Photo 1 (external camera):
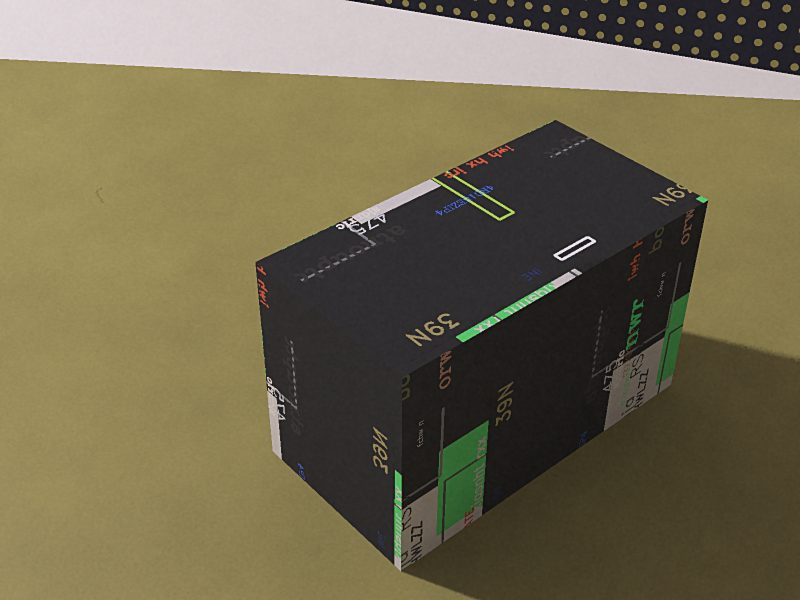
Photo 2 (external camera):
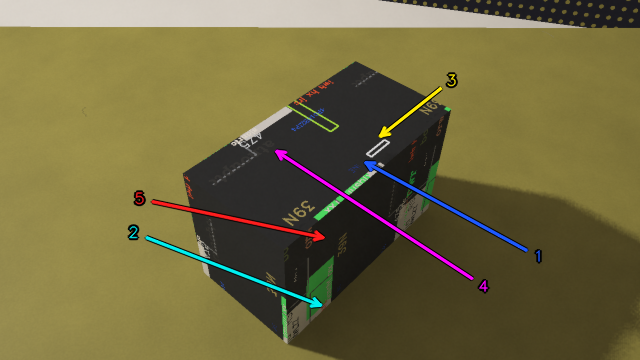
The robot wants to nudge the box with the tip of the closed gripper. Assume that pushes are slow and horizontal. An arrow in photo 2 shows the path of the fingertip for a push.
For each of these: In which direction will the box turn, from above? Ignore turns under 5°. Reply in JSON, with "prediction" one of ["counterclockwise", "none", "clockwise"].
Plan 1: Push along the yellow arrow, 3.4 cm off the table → {"prediction": "none"}
